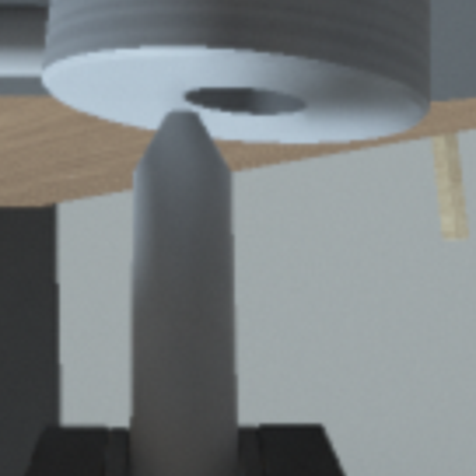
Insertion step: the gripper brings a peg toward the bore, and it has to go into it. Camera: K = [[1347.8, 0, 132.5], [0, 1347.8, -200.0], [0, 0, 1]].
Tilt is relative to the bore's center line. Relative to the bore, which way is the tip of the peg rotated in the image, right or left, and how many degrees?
Left, 5 degrees
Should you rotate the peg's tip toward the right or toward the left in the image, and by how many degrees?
Toward the right, 5°
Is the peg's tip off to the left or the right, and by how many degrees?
The left, 5°
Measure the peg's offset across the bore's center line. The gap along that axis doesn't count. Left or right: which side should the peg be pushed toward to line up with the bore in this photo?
right
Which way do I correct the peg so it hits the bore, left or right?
right
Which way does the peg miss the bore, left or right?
left
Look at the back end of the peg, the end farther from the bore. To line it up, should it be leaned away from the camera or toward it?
Away
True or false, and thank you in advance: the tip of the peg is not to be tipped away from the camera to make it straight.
True
